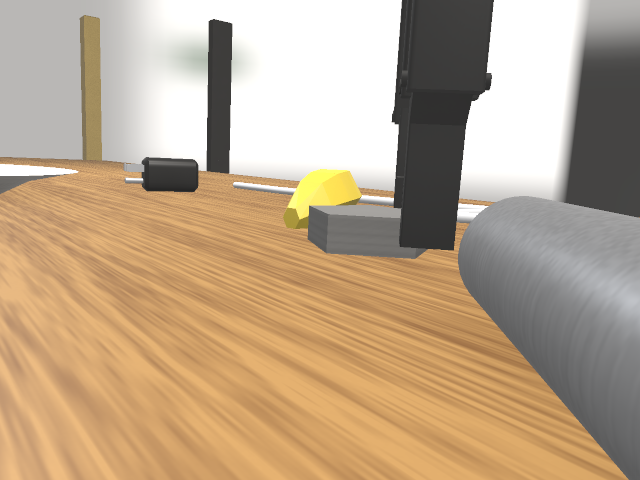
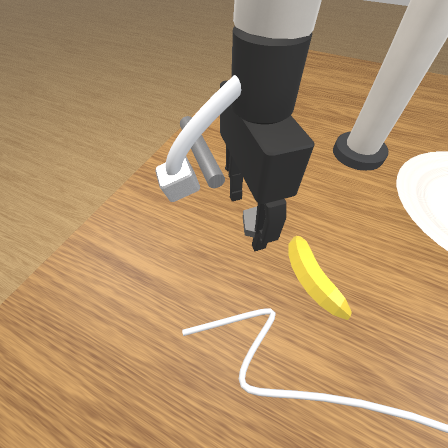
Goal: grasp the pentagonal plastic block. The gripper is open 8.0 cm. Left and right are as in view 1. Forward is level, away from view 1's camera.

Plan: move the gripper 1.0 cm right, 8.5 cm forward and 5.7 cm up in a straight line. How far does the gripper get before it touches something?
All the way
